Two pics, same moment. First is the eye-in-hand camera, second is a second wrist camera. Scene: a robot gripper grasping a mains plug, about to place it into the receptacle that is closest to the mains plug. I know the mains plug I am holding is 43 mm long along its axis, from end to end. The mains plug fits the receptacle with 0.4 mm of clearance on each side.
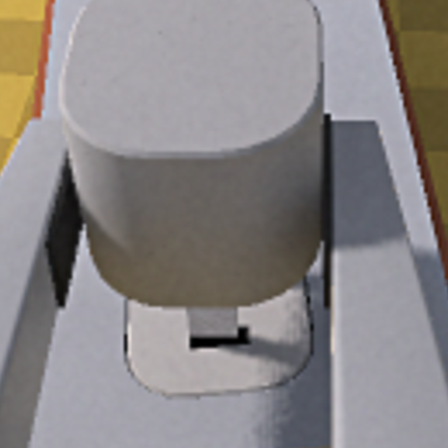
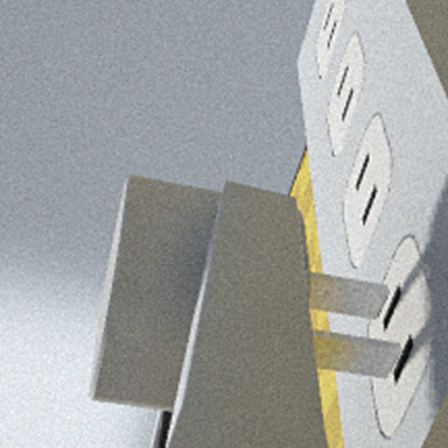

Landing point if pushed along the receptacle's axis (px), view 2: (397, 332)
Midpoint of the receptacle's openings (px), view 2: (397, 332)
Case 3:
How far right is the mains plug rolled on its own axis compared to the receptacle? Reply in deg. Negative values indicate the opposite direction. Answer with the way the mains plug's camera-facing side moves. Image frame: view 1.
-6
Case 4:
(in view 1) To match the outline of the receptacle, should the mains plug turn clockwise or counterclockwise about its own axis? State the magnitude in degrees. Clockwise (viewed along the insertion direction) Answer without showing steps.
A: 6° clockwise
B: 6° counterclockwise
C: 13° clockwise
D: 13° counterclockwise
B
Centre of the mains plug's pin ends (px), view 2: (389, 331)
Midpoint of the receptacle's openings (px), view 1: (217, 299)
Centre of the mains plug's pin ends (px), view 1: (217, 292)
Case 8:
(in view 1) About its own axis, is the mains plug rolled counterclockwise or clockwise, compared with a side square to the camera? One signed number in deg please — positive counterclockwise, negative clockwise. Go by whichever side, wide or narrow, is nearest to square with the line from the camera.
-8
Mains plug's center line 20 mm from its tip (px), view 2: (262, 310)
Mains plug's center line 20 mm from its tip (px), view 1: (207, 192)
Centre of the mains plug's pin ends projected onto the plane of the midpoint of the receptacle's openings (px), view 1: (217, 299)
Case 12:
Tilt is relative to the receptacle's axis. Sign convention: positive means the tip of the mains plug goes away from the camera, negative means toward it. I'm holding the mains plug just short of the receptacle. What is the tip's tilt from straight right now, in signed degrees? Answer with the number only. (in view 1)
2
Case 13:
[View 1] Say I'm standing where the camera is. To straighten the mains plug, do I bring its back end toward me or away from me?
Away
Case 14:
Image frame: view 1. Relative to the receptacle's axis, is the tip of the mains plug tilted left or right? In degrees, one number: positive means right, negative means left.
1
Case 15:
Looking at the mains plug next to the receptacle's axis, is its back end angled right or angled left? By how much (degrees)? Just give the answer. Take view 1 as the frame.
1° left
